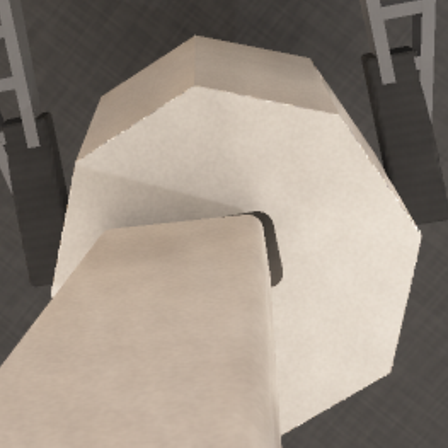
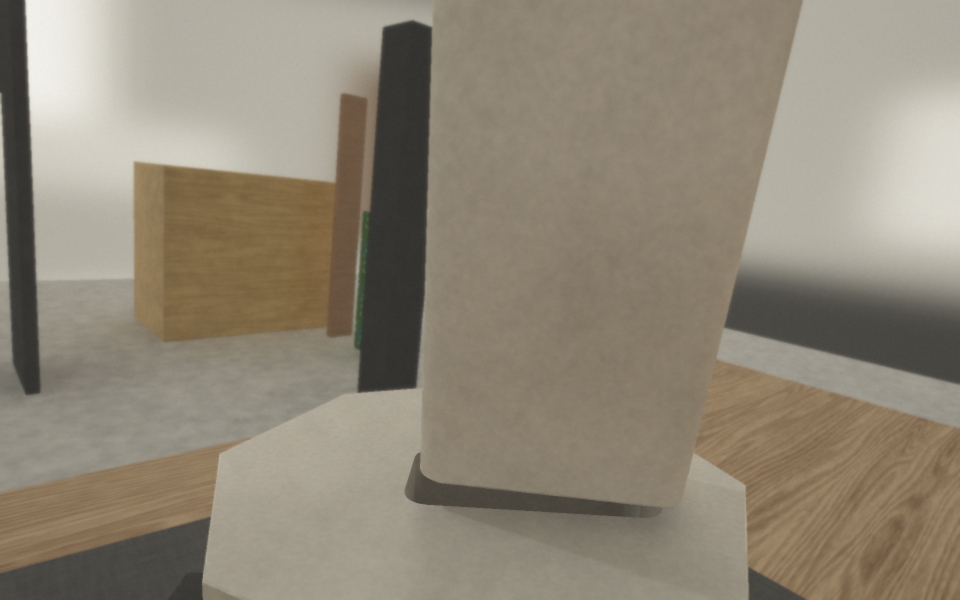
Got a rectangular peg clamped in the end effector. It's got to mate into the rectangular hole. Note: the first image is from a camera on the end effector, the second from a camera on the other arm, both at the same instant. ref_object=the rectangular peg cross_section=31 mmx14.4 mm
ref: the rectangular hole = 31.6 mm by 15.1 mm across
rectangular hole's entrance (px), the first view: (195, 260)
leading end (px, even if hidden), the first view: (183, 259)
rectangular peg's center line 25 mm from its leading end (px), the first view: (172, 295)
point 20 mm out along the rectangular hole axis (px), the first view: (195, 310)
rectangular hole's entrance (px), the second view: (530, 479)
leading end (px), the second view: (547, 462)
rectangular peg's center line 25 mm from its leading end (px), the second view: (571, 276)
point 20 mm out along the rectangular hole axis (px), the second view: (540, 331)
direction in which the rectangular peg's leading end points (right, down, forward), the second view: [-0.06, 0.93, 0.37]
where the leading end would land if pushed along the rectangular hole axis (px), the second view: (545, 488)
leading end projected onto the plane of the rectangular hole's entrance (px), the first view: (183, 252)
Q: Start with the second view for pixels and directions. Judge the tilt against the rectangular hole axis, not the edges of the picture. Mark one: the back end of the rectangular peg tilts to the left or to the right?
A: right
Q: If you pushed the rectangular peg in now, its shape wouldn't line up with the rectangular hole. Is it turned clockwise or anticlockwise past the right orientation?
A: It's turned clockwise past it.
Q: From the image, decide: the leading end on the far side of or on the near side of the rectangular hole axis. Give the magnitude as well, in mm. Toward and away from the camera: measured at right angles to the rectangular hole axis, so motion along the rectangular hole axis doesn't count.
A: 1.7 mm to the near side
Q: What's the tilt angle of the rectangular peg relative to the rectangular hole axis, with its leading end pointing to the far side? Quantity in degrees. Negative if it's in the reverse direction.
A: 11
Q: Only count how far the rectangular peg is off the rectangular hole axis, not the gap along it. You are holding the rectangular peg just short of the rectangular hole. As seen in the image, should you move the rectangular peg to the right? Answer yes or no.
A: No
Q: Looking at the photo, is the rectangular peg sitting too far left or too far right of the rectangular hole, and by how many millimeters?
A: Too far right, 2.1 mm
